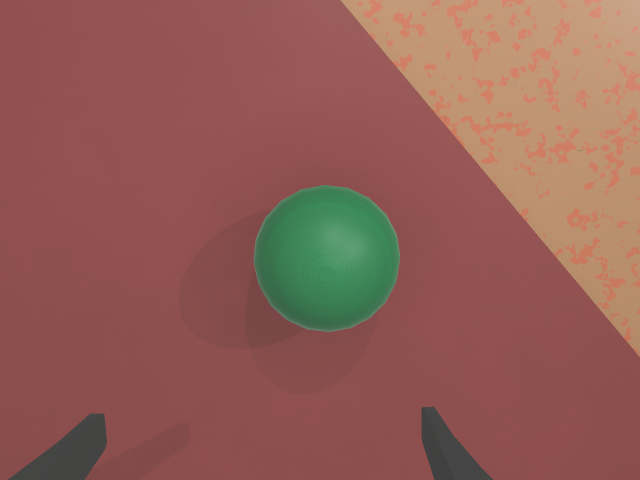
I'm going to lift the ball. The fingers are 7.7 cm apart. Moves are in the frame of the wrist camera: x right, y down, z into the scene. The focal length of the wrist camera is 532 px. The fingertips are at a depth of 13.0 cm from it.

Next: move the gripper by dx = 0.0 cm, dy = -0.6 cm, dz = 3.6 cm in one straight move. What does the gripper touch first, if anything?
Nothing

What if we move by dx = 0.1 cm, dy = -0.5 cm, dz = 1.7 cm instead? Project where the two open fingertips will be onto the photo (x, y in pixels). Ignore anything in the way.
(133, 386) and (412, 380)

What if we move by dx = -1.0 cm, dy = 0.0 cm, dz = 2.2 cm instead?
(101, 400) and (371, 395)
